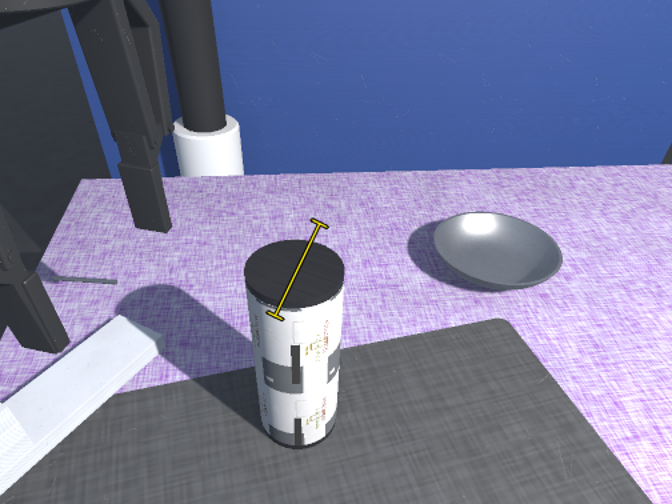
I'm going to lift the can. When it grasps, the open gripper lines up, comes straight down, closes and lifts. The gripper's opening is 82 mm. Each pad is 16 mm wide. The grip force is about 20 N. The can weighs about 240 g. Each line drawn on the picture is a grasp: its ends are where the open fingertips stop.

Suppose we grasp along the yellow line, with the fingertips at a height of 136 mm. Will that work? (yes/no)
no
